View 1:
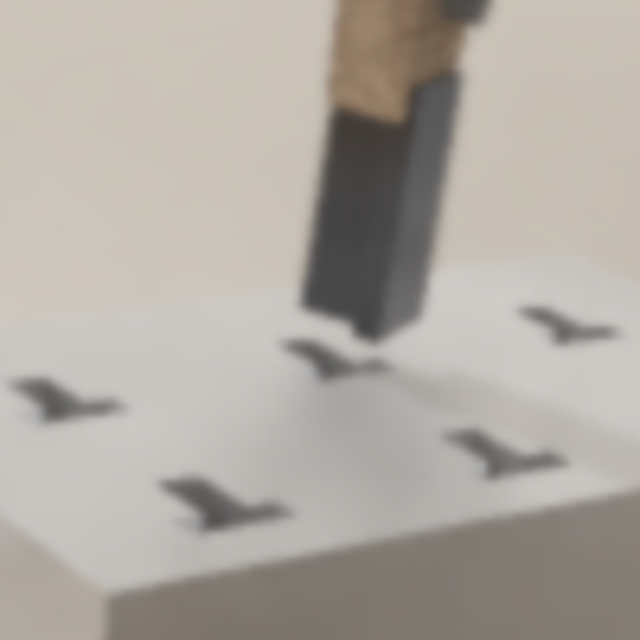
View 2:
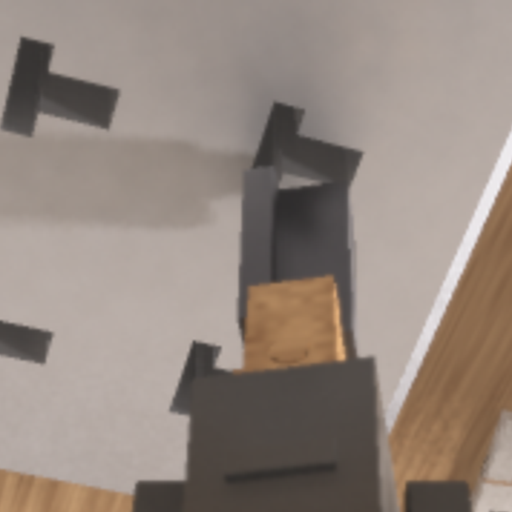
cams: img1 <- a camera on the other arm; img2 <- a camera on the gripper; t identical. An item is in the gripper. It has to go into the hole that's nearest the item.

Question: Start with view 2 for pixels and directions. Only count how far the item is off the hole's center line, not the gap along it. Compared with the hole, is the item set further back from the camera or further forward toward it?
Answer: Further back
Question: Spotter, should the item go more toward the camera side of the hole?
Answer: Yes
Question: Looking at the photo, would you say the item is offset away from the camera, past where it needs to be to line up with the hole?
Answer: Yes
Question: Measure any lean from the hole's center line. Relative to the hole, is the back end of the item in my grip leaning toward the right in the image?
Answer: No
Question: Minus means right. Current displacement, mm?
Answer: 1.0 mm
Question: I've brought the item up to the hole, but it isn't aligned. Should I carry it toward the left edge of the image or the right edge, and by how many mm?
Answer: The right edge, 1.0 mm
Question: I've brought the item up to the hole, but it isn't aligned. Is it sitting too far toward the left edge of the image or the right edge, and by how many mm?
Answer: The left edge, 1.0 mm
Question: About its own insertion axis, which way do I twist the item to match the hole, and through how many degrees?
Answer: Clockwise, through 27 degrees.
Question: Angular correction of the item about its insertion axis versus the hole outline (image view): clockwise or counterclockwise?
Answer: clockwise
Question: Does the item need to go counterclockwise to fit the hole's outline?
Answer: No
